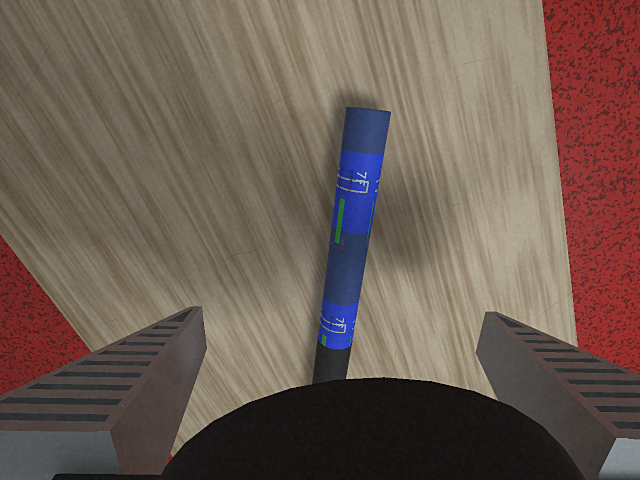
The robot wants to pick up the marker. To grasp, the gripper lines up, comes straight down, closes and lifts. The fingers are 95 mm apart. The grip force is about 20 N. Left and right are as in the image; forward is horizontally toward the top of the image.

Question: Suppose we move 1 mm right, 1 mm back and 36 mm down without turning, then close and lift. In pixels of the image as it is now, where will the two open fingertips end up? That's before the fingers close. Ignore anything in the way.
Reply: (231, 278) and (447, 282)

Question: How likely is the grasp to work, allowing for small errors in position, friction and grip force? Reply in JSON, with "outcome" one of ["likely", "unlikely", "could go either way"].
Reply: {"outcome": "likely"}

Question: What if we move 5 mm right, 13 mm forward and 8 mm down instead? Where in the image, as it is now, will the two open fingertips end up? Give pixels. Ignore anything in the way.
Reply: (222, 282) and (492, 287)

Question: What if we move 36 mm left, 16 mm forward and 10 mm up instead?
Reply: (65, 306) and (383, 312)

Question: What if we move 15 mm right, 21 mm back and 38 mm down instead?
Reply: (266, 314) and (470, 318)

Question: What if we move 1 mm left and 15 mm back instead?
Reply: (208, 361) and (471, 366)

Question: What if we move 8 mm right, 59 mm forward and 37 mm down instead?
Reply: (236, 135) and (488, 141)

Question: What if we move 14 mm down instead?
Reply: (215, 305) and (464, 309)
